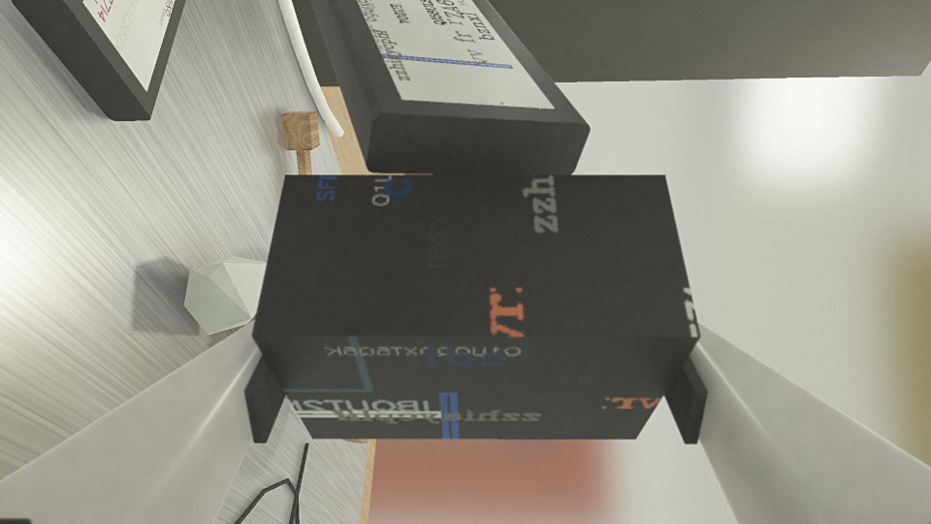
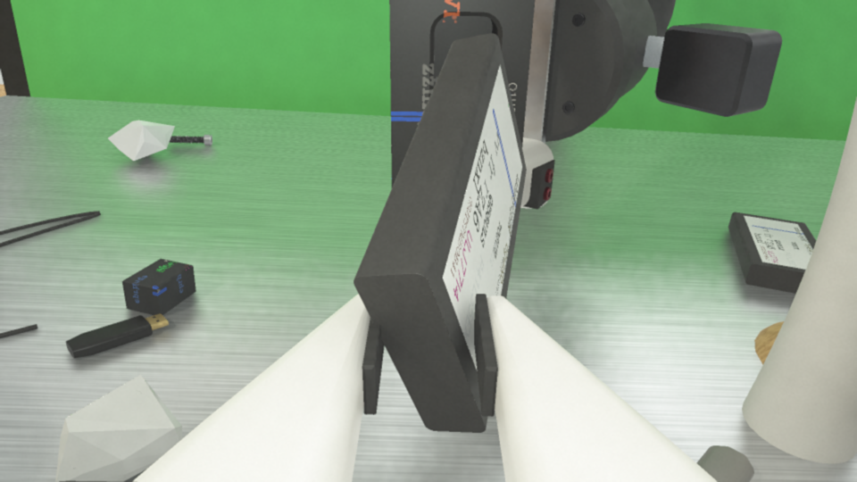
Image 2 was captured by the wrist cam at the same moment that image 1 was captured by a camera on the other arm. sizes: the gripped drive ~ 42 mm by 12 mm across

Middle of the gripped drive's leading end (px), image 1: [482, 147]
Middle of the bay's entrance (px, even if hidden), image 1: [473, 244]
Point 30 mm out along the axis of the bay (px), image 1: [473, 123]
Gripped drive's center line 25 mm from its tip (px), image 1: [445, 82]
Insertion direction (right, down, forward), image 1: [0.00, 0.83, -0.55]
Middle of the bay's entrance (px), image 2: [463, 103]
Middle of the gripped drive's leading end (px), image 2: [491, 112]
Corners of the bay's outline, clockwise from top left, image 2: [434, 15], [499, 17], [489, 181], [431, 180]
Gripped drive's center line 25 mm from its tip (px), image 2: [477, 166]
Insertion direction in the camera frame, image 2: [0.00, -0.44, 0.90]
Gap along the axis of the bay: 16.9 mm
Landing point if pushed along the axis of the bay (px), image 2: [486, 98]
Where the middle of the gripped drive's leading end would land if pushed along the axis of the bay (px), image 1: [483, 221]
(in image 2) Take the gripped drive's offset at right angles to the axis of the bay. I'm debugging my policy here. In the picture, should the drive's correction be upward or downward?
Downward
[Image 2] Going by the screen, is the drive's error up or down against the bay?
The error is up on the screen.
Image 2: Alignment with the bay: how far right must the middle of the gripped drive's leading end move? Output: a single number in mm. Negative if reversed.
-6.6
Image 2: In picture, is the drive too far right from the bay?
Yes
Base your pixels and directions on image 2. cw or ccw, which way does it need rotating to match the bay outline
cw
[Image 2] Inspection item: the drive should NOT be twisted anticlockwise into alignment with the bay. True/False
True
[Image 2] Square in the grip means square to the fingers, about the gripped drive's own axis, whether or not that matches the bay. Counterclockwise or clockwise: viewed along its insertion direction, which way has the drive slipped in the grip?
It has slipped counterclockwise in the grip.
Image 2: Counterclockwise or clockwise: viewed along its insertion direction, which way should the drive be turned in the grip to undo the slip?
It should be turned clockwise in the grip.
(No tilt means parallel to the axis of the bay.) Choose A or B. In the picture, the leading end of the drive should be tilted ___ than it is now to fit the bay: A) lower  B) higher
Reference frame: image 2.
A
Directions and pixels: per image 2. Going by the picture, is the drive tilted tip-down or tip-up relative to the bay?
tip-up
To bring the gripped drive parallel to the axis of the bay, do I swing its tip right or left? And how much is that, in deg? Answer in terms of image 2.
12° left
